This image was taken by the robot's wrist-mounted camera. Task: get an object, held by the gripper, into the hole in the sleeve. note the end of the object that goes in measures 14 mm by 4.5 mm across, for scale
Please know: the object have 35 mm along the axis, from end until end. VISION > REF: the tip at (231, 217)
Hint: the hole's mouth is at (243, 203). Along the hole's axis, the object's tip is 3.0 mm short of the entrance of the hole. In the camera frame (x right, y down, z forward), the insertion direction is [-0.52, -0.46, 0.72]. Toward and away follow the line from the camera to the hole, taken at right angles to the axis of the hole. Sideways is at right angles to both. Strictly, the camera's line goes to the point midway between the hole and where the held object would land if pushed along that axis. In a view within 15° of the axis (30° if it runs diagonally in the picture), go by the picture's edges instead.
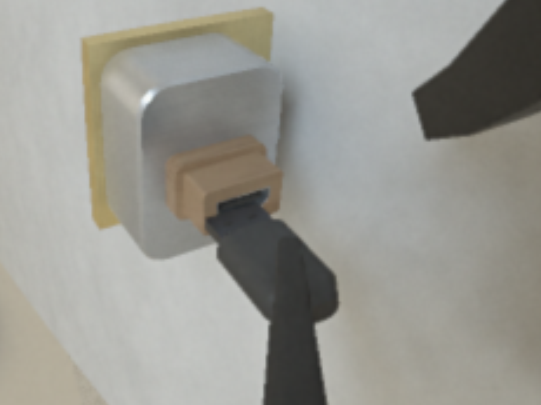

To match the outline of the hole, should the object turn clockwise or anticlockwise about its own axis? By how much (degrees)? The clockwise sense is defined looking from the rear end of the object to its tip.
0 degrees
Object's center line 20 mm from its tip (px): (276, 269)
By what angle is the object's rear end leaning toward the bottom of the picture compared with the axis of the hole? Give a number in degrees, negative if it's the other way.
2
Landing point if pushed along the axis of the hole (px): (224, 210)
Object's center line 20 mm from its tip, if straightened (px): (280, 268)
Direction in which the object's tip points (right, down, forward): [-0.48, -0.47, 0.74]
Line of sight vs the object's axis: 46 degrees
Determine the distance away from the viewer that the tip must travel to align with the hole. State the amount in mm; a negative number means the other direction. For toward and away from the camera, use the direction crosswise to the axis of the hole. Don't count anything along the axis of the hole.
3
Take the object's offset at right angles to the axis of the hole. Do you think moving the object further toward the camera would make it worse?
Yes
